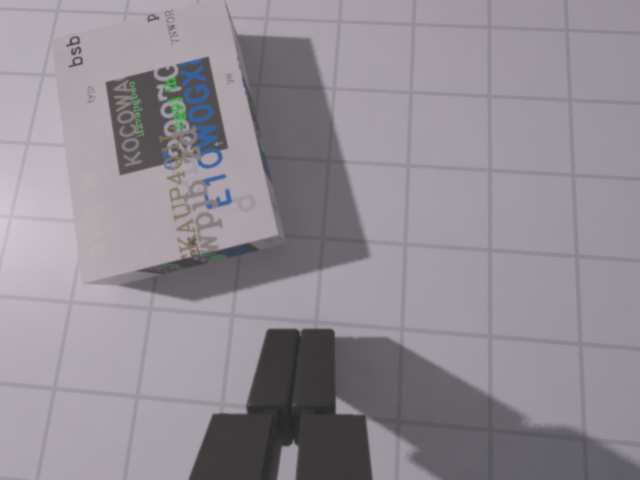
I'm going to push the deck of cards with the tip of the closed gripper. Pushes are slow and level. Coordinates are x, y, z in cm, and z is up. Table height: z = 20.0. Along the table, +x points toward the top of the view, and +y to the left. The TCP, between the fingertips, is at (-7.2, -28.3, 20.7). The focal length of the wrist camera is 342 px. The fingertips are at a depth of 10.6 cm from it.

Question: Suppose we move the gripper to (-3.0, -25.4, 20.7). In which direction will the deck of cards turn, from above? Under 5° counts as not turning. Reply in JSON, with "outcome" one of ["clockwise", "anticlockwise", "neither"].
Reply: {"outcome": "neither"}

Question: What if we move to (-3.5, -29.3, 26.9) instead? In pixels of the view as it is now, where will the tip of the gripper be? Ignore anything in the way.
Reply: (336, 144)
